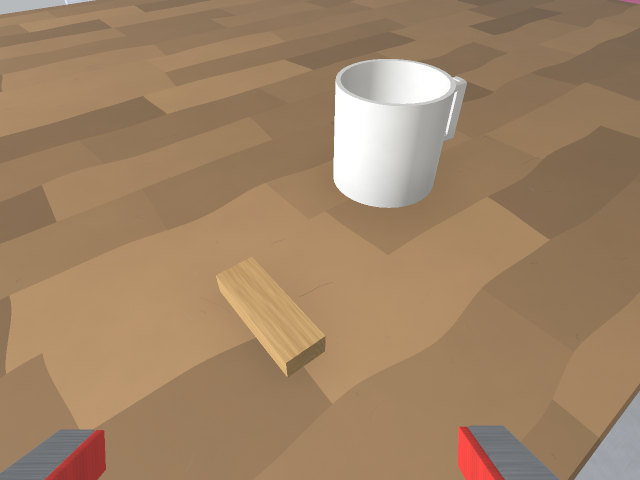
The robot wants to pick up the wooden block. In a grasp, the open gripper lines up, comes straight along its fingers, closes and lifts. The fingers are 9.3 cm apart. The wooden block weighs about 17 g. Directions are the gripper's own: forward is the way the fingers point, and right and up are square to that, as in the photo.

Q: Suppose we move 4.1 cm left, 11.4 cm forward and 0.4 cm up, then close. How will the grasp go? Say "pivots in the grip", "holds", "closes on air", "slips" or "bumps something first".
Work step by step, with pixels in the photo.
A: Open fingertips: (141, 322) and (311, 321)
Their height above the table: 1.3 cm
Way in: a finger hits the wooden block at (324, 335).
Answer: bumps something first

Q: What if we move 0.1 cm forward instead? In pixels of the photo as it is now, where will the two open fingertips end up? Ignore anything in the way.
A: (108, 447) and (456, 443)
